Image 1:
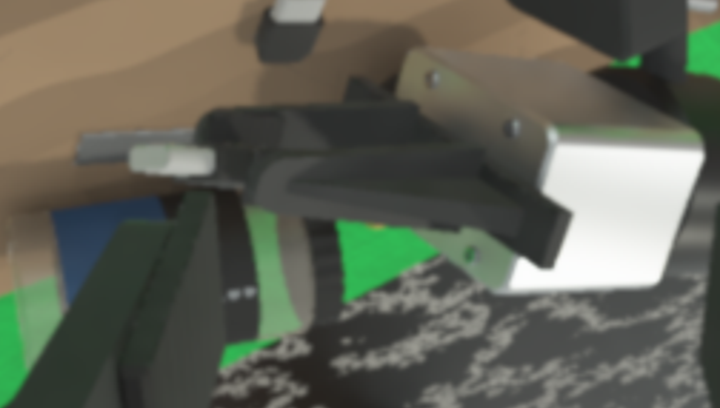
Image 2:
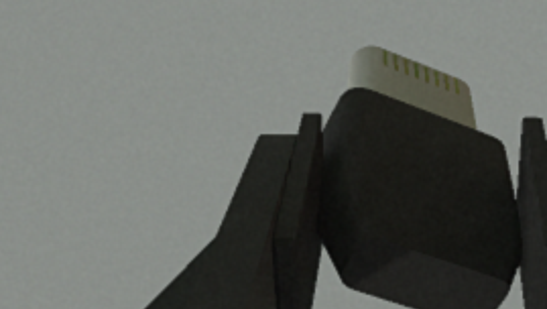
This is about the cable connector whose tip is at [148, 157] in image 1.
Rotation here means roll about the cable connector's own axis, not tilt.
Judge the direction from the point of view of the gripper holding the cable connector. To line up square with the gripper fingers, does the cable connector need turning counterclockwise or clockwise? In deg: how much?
26 degrees counterclockwise
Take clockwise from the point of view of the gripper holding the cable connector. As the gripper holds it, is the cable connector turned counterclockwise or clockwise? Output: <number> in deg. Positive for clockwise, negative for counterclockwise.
+26
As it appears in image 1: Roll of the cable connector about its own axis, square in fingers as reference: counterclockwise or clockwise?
counterclockwise
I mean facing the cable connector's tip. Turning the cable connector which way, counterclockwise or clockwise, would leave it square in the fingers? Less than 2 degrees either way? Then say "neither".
clockwise
